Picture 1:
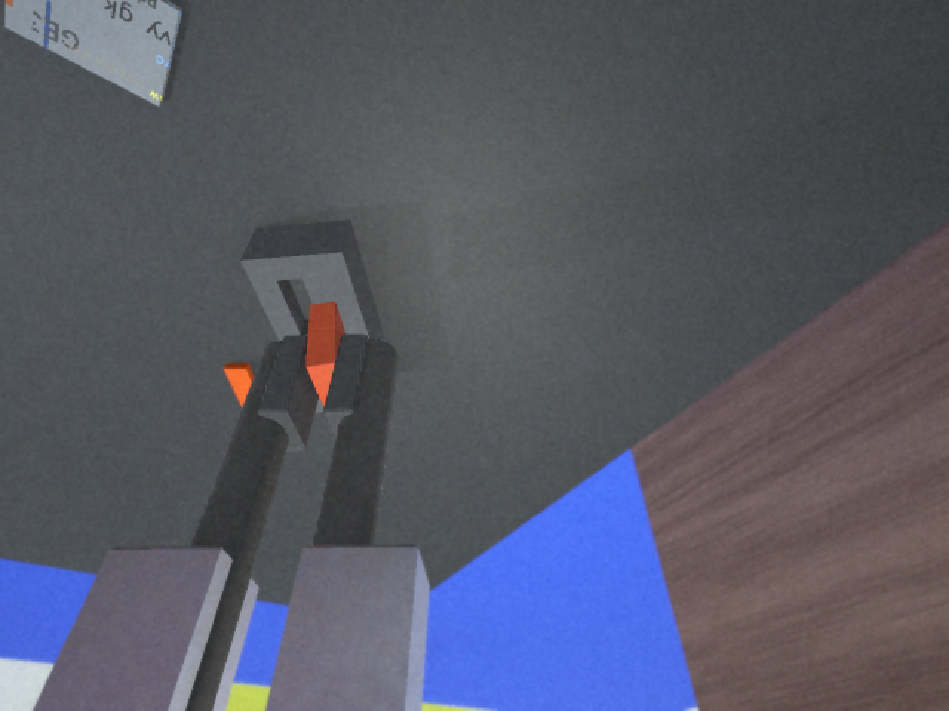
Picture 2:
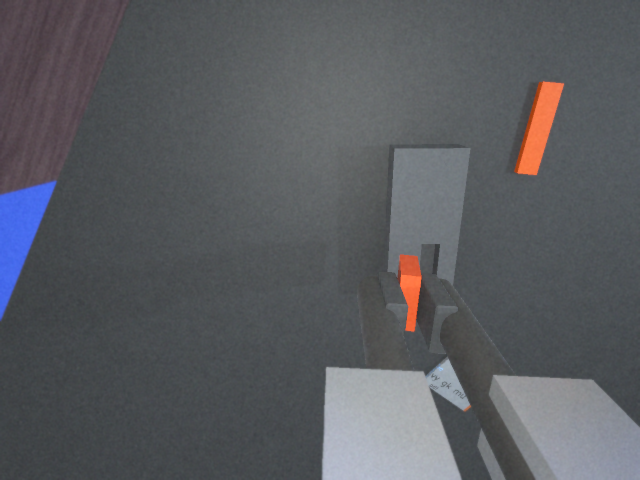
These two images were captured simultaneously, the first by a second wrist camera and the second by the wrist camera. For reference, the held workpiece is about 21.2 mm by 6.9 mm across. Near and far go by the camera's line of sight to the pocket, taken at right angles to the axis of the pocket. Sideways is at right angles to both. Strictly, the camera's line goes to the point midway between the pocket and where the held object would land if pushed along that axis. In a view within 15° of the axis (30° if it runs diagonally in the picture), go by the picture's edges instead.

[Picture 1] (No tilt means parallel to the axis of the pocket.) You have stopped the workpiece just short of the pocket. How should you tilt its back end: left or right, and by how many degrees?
Left, 8°
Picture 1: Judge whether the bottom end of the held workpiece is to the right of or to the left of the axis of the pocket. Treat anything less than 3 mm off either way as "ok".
Right
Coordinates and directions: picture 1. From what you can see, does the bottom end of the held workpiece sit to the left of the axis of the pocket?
No
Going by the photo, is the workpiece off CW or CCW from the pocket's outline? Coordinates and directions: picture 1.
It's off 2° CW.
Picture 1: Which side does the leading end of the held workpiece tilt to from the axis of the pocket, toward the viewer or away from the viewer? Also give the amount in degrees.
0°
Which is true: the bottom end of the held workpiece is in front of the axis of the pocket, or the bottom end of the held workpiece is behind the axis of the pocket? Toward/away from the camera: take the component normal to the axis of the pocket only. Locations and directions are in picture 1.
In front
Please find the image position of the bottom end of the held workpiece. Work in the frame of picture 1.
(332, 329)
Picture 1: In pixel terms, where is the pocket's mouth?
(301, 308)
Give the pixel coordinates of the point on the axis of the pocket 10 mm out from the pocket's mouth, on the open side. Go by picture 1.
(294, 331)
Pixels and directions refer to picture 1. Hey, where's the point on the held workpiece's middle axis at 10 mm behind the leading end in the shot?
(331, 355)
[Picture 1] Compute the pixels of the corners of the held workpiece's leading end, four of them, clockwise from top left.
(310, 304), (335, 300), (351, 351), (329, 354)
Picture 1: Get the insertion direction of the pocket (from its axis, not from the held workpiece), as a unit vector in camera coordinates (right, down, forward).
[-0.02, -0.72, 0.69]
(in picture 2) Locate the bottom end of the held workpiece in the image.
(405, 279)
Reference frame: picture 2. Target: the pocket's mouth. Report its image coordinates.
(428, 267)
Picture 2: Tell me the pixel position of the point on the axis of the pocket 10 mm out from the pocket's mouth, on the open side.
(433, 278)
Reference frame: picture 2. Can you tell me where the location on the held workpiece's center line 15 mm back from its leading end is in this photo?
(407, 295)
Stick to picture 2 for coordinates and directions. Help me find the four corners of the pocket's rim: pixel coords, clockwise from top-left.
(421, 244), (440, 244), (435, 290), (417, 290)
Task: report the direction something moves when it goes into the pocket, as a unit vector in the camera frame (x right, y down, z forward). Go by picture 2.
[0.06, -0.35, 0.94]
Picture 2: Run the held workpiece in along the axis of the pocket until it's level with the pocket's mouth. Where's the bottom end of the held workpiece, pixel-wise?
(401, 268)
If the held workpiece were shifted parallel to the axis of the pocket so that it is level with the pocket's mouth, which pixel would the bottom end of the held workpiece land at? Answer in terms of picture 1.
(338, 304)
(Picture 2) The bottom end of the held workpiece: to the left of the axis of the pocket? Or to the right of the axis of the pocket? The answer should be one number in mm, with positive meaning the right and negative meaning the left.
-11
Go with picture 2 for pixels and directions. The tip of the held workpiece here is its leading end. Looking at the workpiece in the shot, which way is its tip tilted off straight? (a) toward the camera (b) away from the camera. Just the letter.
b
